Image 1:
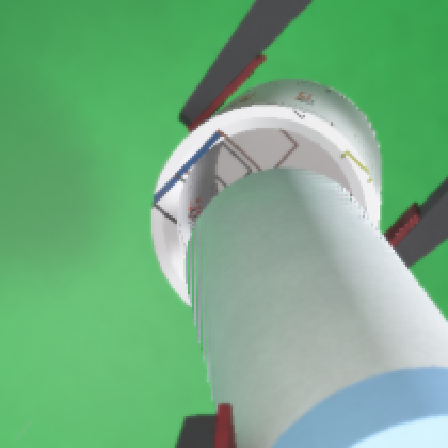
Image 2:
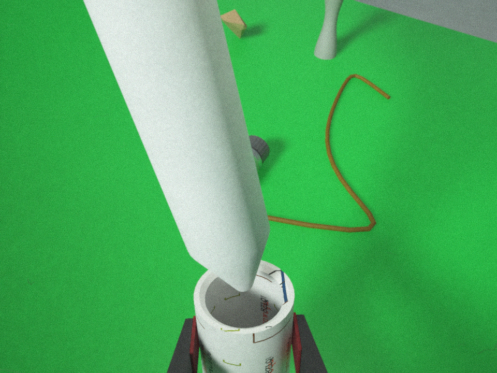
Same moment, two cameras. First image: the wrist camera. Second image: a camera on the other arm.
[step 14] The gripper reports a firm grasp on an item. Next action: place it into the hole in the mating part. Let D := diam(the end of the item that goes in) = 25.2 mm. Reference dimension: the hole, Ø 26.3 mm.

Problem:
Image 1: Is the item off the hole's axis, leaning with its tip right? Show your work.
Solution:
Tip at (263, 222)
50 mm back along its center line: (310, 323)
If it were straight, that would be at (227, 290)
The difference has a component of 82.0 px right
At about 8.78 px/mm, that's 82.0 / 8.78 = 9.3 mm
Its tail end leans asin(9.3 / 50) = 11° that way, so its tip points left
Answer: no
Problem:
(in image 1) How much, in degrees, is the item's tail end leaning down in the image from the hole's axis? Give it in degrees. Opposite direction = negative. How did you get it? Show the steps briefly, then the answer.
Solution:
Tip at (263, 222)
50 mm back along its center line: (310, 323)
If it were straight, that would be at (227, 290)
The difference has a component of 36.2 px down in the image
At about 8.84 px/mm, that's 36.2 / 8.84 = 4.1 mm
Its tail end leans asin(4.1 / 50) = 5° that way, so its tip points up in the image
Answer: 5
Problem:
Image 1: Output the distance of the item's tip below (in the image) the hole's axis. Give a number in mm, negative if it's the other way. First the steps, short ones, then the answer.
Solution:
Tip at (263, 222), hole at (265, 219)
Gap along the axis ≈ 3.8 mm
Pushed straight in, it lands at (265, 218)
Its miss has a component of 0.6 px up in the image
Scale that way ≈ 6.89 px/mm
Offset = 0.6 / 6.89 = 0.1 mm
Answer: -0.1
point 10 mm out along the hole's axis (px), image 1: (259, 230)
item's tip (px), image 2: (244, 283)
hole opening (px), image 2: (244, 292)
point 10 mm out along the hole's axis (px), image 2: (243, 269)
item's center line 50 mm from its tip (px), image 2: (202, 156)
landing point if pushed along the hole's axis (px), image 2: (244, 292)
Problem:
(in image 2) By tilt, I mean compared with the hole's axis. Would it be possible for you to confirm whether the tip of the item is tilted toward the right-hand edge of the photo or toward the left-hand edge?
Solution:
It is tilted toward the right-hand edge.
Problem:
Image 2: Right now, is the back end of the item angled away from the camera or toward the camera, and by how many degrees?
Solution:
Toward the camera, 4 degrees
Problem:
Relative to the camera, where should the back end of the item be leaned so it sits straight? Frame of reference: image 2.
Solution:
Away from the camera
